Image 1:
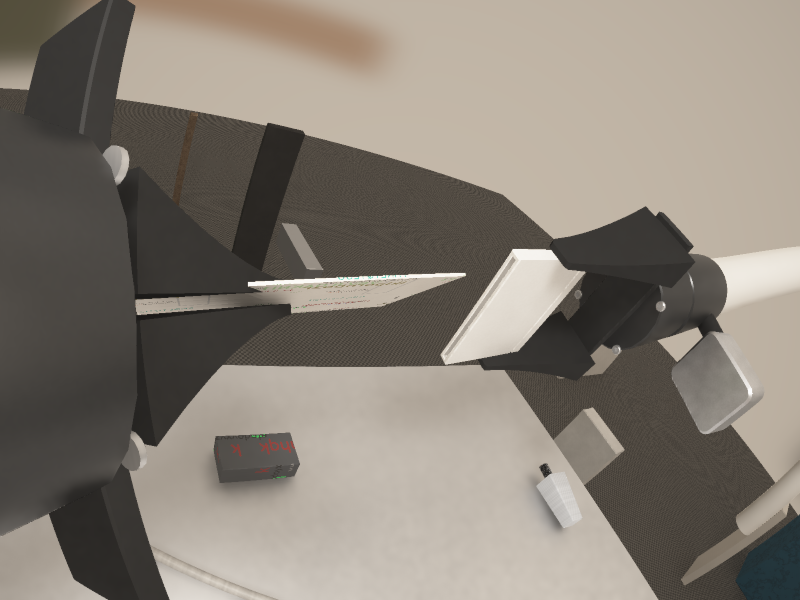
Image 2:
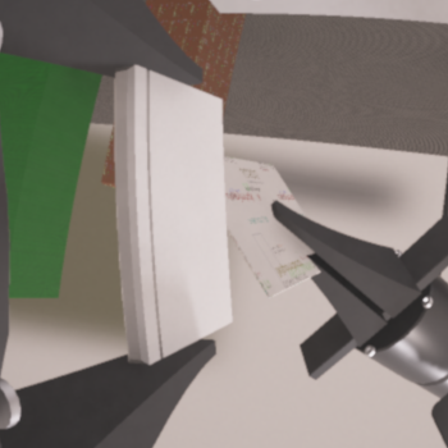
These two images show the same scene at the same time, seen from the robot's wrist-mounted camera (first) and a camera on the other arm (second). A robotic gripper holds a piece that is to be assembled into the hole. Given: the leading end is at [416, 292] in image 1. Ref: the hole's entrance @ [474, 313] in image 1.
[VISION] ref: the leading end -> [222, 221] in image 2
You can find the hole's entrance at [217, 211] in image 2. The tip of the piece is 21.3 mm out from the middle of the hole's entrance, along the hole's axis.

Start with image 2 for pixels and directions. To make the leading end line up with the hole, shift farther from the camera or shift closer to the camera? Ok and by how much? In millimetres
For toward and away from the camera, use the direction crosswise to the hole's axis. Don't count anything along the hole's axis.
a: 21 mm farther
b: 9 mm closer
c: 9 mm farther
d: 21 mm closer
b

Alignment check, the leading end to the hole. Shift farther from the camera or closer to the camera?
closer

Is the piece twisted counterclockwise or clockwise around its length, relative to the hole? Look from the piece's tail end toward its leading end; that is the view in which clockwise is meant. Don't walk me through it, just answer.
clockwise

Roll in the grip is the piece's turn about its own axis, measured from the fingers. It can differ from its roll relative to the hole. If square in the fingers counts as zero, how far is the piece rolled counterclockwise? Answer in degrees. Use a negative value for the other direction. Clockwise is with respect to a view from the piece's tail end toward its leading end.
+9.2

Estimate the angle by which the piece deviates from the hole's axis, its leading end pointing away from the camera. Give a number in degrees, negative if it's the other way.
+0.2

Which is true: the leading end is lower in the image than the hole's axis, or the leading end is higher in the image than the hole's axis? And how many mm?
lower, 3 mm

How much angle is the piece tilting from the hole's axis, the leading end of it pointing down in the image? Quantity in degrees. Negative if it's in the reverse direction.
0.0
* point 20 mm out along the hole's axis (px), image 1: [426, 318]
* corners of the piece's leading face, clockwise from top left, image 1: [383, 303], [462, 273], [463, 276], [383, 305]
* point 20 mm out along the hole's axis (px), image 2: [246, 209]
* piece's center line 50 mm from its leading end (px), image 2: [277, 216]
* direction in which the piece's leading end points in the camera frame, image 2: [-0.23, 0.01, -0.97]
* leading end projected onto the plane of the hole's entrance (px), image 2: [189, 224]
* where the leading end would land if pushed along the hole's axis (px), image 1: [468, 289]
